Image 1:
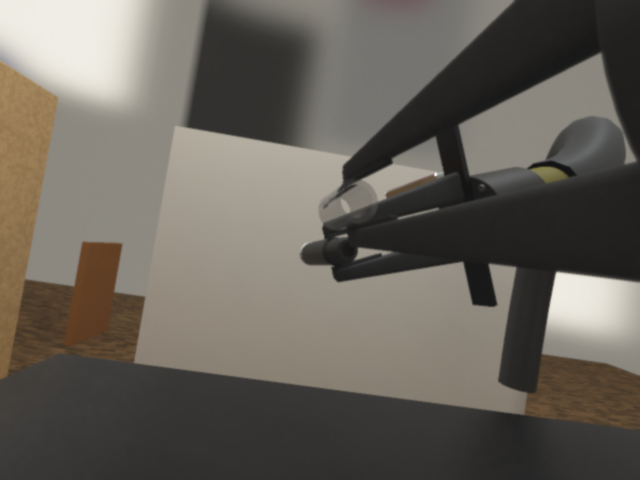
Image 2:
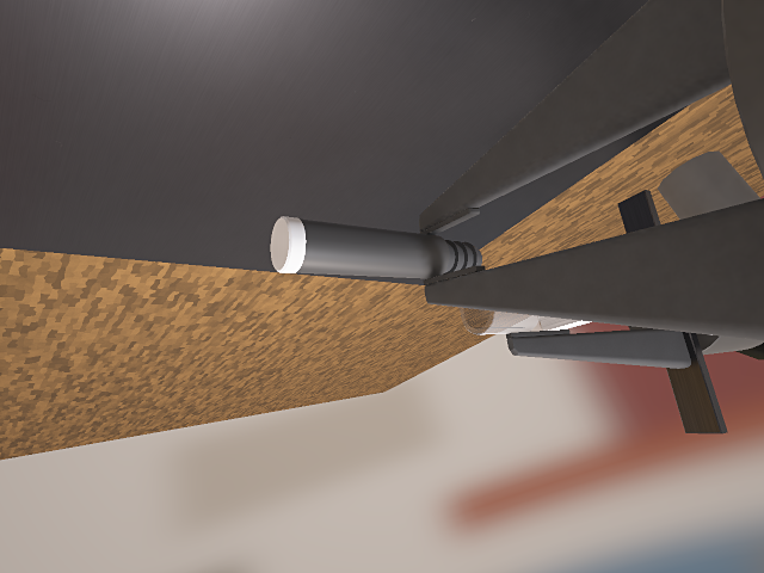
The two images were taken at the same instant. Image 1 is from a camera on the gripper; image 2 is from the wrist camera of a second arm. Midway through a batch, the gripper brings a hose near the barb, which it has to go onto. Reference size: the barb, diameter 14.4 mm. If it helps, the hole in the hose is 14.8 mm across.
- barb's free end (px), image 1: (348, 250)
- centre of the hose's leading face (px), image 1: (336, 211)
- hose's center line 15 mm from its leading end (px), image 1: (346, 206)
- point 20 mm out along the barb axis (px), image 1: (362, 248)
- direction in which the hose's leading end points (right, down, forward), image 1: [-0.27, 0.08, 0.96]
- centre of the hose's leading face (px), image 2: (476, 310)
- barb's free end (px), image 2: (472, 260)
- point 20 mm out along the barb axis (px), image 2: (504, 263)
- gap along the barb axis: 2.8 mm
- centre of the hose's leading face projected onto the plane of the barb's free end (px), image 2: (471, 310)
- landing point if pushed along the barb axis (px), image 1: (334, 212)
